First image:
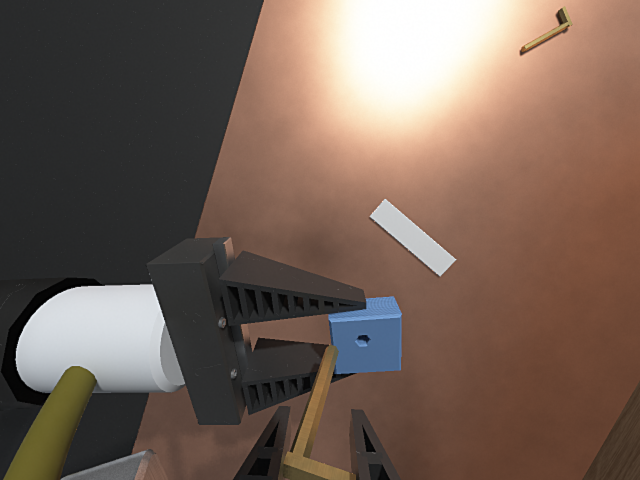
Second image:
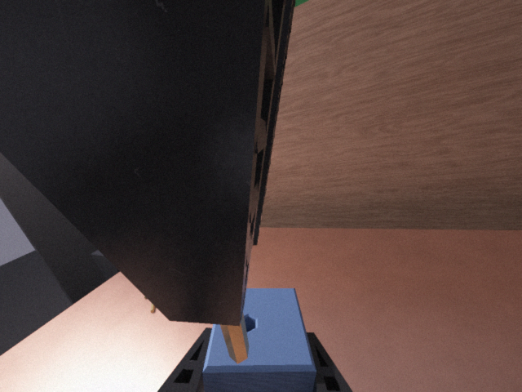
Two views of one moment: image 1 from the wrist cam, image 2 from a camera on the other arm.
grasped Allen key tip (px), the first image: (332, 349)
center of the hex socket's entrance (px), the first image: (363, 340)
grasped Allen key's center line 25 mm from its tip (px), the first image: (318, 394)
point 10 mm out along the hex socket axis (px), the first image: (366, 356)
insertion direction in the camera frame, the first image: [0.03, -0.35, 0.94]
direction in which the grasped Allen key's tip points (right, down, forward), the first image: [0.26, -0.28, 0.92]
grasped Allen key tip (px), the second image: (239, 351)
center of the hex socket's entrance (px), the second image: (248, 322)
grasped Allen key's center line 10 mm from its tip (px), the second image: (235, 336)
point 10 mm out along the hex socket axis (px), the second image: (248, 302)
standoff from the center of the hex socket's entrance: 6.6 mm
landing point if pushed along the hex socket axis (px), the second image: (239, 366)
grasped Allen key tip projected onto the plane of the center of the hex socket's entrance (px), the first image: (332, 339)
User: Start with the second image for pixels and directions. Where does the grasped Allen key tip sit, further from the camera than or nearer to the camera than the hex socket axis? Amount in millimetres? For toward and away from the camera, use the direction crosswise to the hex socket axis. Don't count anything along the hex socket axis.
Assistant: 15.2 mm nearer
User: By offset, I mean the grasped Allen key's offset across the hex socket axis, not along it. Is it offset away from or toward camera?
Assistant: Toward
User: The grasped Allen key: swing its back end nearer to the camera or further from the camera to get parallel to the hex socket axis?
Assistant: further
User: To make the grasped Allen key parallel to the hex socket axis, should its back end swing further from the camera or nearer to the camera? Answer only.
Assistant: further
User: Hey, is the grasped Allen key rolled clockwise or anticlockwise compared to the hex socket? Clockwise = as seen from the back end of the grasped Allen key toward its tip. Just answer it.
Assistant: clockwise
